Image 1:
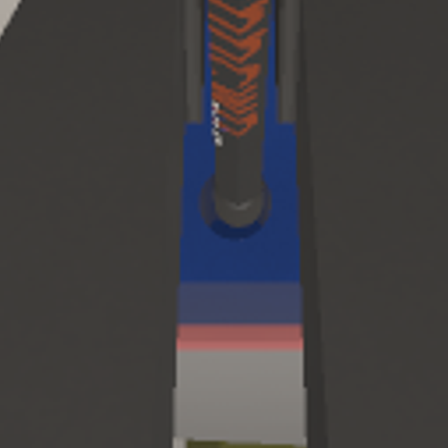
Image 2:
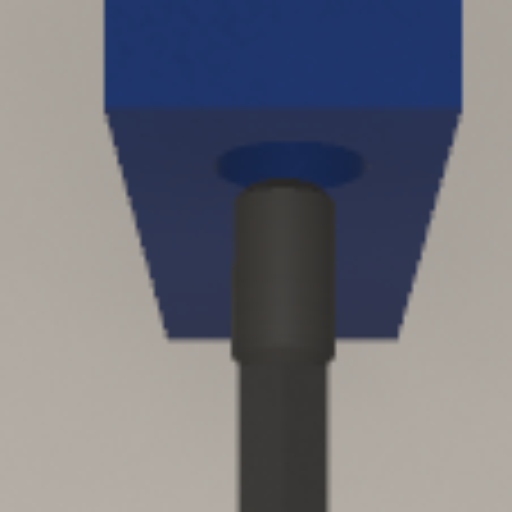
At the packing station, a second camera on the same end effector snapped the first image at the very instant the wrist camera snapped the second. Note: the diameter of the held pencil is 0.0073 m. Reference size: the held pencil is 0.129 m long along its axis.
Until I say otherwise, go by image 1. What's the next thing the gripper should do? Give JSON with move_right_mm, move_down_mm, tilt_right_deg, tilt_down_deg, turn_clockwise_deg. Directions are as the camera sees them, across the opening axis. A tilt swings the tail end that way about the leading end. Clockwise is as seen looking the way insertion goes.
{"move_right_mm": -0.5, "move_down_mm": -0.8, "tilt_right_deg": 0, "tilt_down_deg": 0, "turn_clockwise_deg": 0}
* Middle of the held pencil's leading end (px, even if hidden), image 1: (238, 203)
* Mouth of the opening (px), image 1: (235, 202)
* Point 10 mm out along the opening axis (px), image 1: (235, 184)
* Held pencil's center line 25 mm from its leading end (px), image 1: (238, 157)
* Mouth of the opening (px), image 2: (290, 167)
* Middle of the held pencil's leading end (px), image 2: (283, 190)
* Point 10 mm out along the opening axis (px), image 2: (290, 307)
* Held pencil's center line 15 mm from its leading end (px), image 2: (283, 401)
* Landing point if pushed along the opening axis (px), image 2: (283, 163)
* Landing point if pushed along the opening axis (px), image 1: (238, 206)
